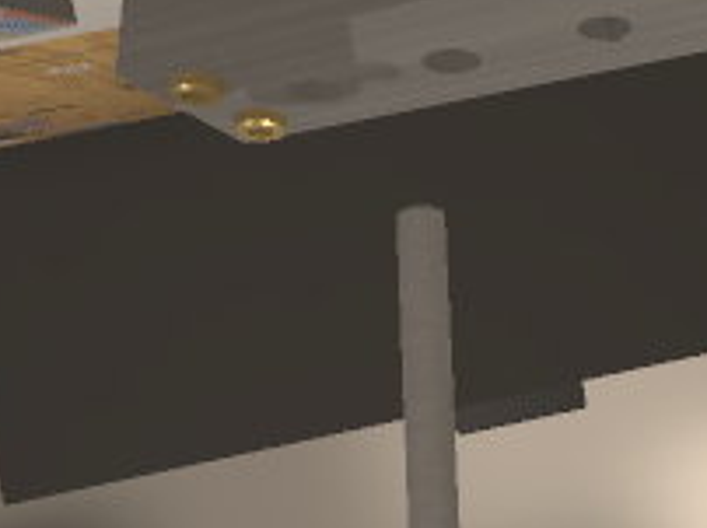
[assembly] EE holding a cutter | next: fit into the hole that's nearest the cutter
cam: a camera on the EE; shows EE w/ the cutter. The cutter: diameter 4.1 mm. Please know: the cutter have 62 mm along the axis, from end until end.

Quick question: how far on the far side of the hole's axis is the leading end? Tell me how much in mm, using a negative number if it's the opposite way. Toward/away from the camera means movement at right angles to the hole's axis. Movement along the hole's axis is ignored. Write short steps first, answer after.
Leading end at (420, 210), hole at (451, 61)
Gap along the axis ≈ 13.1 mm
Pushed straight in, it lands at (422, 70)
Its miss has a component of 9.3 px away from the camera
Scale that way ≈ 4.63 px/mm
Offset = 9.3 / 4.63 = 2.0 mm
So: 2.0
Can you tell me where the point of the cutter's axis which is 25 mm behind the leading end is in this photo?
(432, 507)
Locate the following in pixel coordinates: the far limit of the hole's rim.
(450, 73)
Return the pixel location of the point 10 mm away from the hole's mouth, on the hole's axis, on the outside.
(450, 169)
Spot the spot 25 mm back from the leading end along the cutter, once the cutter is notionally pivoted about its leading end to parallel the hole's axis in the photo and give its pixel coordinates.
(415, 508)
